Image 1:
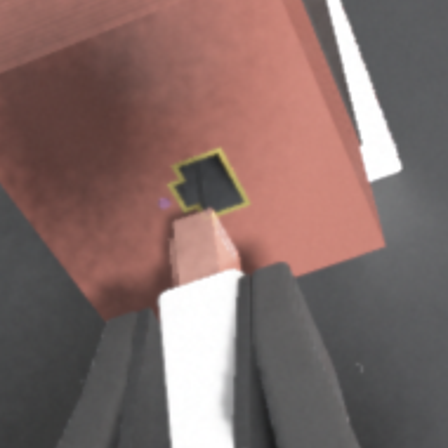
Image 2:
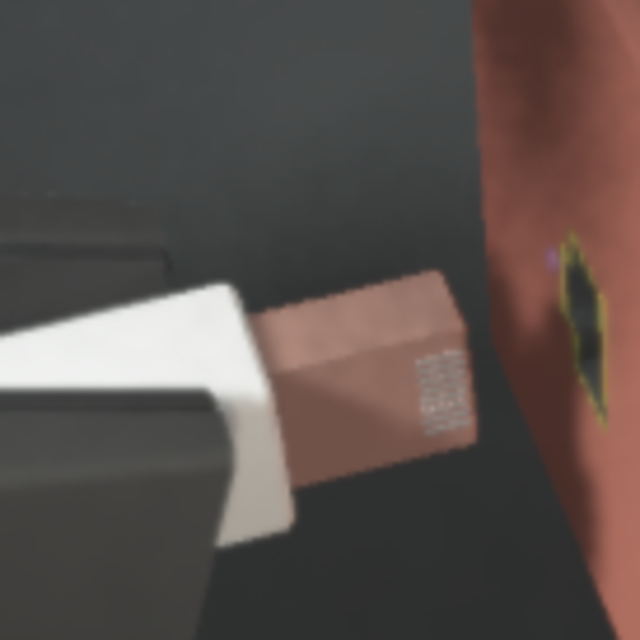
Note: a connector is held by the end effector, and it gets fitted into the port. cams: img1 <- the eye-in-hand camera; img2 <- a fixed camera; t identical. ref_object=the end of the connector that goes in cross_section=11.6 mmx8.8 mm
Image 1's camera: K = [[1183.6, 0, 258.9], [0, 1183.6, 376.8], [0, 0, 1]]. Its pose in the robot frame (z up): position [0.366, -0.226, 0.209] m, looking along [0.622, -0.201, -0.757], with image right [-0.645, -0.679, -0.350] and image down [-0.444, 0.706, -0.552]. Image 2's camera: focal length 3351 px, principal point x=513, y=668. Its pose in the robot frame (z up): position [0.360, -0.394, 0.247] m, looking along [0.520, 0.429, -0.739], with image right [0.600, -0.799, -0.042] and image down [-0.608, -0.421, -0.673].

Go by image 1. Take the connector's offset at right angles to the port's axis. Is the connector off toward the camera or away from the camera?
away from the camera
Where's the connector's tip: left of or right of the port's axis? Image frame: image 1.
left
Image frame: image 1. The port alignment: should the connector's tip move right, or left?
right
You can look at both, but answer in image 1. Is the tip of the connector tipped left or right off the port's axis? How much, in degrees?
left, 1 degree
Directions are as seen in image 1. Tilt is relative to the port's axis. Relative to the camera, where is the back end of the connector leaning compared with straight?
Away from the camera
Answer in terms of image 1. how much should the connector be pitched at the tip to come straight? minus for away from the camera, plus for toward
-2°
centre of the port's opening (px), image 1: x=211, y=185
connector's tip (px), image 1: x=206, y=236
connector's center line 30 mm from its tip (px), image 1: x=224, y=384
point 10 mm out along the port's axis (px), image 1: x=217, y=227
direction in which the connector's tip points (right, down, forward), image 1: [-0.12, -0.79, 0.60]
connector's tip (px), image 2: x=460, y=356
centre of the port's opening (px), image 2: x=588, y=332
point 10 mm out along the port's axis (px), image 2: x=457, y=362
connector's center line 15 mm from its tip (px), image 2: x=264, y=405
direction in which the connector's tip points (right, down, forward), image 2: [0.96, -0.25, 0.14]
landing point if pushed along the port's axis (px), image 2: x=579, y=329
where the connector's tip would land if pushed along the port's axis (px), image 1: x=201, y=198
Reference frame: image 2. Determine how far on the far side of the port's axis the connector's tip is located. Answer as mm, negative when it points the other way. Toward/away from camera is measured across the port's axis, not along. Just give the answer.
3
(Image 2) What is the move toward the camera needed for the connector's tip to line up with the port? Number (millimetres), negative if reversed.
3
